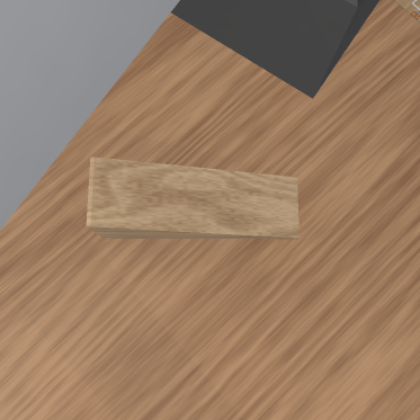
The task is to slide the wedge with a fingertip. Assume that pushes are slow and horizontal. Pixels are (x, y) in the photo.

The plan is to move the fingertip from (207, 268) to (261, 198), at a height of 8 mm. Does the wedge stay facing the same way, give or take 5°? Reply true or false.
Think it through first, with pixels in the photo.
In the photo, it goes mostly up.
The center of mass is at (172, 202).
The push's line passes right of the center of mass.
Pushing up, right of the center of mass, turns it counterclockwise.
Answer: false
